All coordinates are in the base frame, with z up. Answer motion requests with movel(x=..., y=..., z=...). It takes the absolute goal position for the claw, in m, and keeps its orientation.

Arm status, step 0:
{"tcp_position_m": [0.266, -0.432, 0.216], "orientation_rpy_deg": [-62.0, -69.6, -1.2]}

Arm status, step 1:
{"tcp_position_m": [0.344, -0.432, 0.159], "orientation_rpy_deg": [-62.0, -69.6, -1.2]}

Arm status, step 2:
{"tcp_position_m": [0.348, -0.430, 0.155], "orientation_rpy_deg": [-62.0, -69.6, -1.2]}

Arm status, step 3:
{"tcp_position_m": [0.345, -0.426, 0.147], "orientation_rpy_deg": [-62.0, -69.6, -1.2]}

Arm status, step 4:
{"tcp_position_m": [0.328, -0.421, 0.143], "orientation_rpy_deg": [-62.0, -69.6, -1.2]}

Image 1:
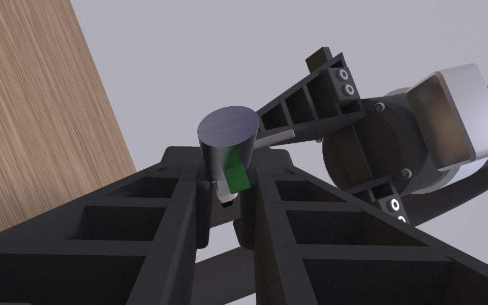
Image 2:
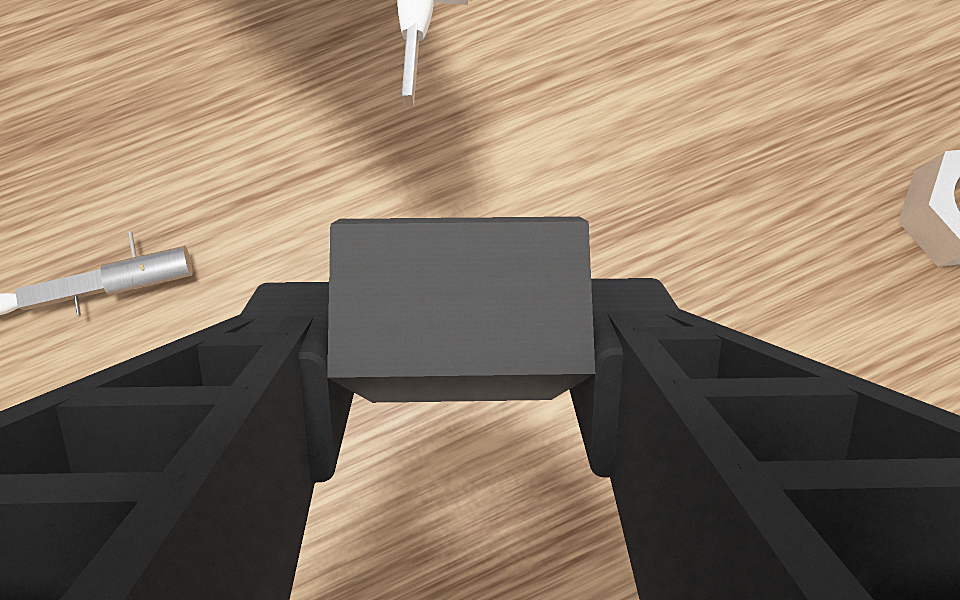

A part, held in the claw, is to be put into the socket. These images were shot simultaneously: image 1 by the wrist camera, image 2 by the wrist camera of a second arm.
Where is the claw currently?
[0.328, -0.421, 0.143]
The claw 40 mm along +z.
movel(x=0.328, y=-0.421, z=0.183)
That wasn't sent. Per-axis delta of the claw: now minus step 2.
[-0.020, 0.009, -0.012]
